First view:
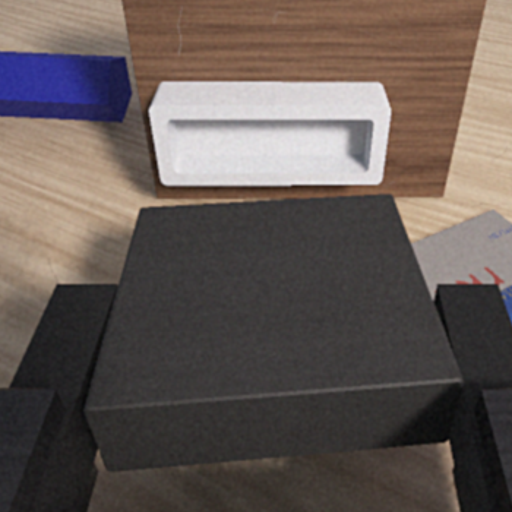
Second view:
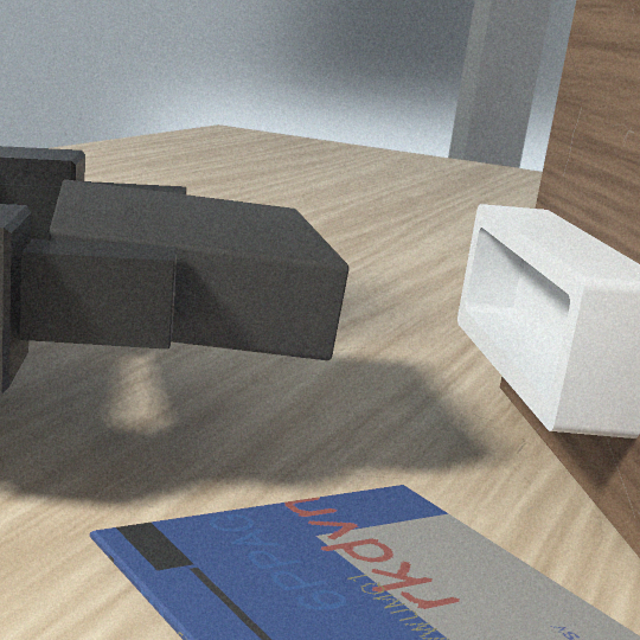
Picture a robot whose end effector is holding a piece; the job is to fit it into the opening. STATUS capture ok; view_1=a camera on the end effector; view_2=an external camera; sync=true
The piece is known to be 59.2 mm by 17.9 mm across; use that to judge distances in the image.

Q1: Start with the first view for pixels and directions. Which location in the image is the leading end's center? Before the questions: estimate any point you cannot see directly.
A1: [269, 229]
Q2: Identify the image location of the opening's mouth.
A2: [271, 147]
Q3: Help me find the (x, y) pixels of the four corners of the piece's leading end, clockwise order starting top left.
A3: [138, 206], [393, 192], [387, 250], [151, 264]
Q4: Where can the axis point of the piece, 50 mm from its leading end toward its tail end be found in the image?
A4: [279, 415]
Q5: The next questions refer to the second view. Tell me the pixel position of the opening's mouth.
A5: [510, 303]
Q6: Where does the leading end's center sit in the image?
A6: [312, 276]
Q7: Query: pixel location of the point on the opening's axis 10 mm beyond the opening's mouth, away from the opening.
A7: [460, 299]
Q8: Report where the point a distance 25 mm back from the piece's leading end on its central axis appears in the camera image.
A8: [188, 261]
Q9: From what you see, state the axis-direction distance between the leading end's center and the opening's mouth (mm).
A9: 40.1 mm
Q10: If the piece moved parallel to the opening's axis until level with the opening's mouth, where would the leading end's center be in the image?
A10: [512, 293]
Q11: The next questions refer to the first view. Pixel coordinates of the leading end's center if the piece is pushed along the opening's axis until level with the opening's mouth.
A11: [271, 141]
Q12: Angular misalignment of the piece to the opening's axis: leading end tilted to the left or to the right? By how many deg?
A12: left, 3 degrees
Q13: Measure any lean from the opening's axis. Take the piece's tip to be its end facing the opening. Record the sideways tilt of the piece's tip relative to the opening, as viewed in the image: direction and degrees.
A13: Left, 3°
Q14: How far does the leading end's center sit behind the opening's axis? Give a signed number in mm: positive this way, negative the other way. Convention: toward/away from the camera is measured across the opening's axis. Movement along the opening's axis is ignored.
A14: -2.1
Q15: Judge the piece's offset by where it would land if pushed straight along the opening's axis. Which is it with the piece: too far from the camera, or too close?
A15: Too close to the camera, 2.1 mm.
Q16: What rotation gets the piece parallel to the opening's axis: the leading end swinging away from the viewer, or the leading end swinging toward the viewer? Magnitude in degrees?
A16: toward, 3 degrees
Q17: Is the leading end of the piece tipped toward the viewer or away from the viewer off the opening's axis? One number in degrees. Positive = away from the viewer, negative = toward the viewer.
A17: 3
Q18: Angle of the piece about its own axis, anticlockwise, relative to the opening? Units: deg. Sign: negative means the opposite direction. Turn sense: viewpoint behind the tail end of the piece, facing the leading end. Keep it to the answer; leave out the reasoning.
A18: 1
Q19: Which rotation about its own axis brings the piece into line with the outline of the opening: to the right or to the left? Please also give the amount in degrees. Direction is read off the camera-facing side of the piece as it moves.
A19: right, 1 degree
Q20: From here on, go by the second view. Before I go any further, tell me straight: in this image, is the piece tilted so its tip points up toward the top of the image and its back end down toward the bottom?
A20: No
